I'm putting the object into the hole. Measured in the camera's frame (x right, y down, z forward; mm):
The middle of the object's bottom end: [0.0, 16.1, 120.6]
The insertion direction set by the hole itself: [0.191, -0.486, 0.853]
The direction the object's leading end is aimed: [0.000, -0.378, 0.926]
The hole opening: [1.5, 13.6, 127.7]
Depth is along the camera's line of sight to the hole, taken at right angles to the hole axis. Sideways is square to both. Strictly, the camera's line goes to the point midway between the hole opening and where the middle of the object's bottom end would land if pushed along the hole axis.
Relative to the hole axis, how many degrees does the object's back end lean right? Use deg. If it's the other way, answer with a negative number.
9

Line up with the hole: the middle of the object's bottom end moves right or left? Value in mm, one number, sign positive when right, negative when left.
0.4

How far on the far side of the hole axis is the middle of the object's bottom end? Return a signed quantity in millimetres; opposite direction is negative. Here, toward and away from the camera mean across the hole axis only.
-1.3

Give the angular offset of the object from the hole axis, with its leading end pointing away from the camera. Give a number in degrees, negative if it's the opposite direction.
10
